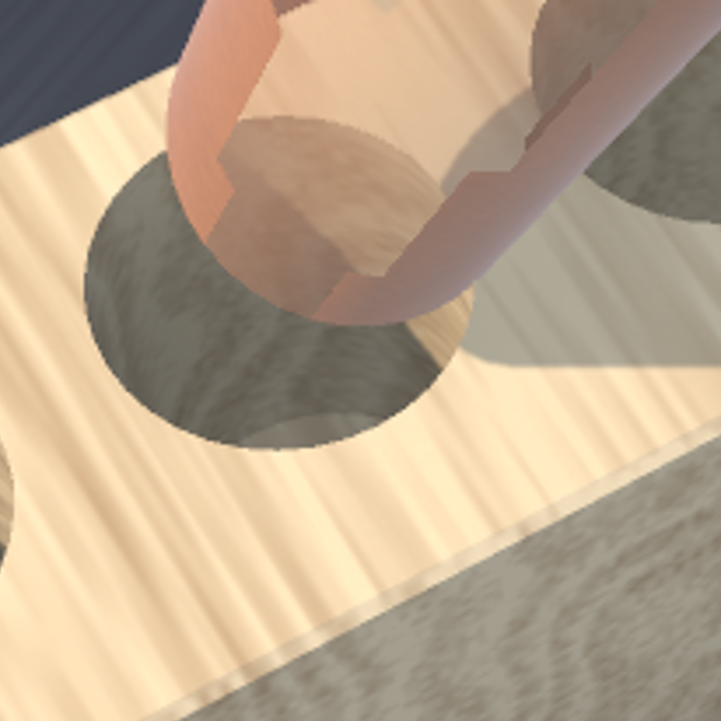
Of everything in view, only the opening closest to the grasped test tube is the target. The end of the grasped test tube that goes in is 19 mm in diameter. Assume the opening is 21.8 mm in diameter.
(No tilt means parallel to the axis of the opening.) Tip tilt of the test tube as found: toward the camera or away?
As found, the tip is tilted 22° away from the camera.
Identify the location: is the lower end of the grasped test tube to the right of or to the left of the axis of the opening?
right
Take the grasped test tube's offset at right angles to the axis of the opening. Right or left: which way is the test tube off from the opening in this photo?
It's off to the right.
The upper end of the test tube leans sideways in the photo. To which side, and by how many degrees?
Right, 12°
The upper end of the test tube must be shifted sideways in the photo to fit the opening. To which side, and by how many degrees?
Left, 12°
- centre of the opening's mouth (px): (280, 279)
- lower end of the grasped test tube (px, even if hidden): (345, 150)
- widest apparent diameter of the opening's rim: 391 px
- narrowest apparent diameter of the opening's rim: 332 px
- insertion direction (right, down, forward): [-0.06, 0.34, 0.94]
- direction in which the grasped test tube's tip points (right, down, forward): [-0.32, 0.01, 0.95]
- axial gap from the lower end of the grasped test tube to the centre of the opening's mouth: 12.0 mm
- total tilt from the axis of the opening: 25°
